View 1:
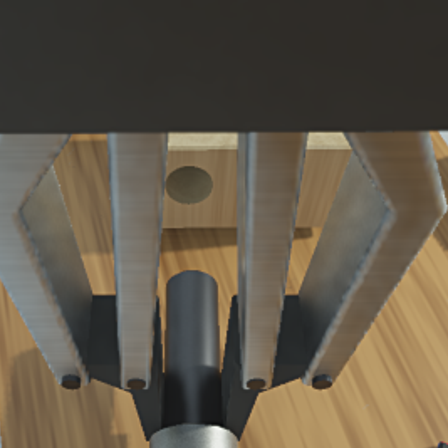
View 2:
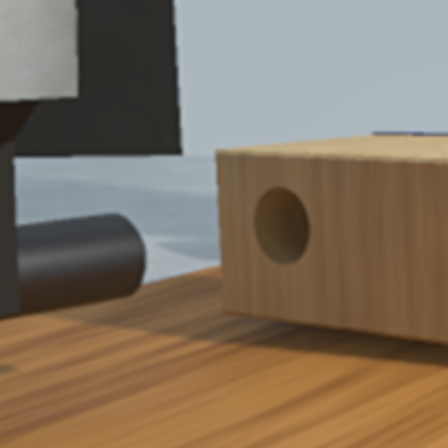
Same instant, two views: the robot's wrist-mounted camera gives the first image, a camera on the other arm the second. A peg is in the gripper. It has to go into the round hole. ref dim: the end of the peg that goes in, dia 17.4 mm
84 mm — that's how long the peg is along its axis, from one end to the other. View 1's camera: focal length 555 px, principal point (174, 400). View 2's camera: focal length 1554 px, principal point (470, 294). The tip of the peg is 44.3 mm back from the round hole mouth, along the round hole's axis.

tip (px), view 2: (125, 254)

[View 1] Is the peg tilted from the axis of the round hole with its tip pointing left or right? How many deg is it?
0°
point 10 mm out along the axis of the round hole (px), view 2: (248, 231)

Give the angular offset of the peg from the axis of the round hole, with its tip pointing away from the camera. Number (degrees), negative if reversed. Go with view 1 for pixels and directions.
0
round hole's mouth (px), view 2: (281, 226)
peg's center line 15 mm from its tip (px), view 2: (63, 264)
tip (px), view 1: (191, 283)
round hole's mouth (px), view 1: (189, 185)
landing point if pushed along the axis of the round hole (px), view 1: (190, 187)
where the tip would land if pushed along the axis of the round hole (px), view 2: (283, 230)

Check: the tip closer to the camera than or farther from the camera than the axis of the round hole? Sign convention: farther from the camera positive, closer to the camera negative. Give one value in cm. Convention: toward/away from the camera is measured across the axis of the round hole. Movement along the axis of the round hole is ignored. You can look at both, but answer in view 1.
+0.09

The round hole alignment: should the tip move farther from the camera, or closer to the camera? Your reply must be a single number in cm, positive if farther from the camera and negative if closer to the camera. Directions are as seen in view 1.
-0.09
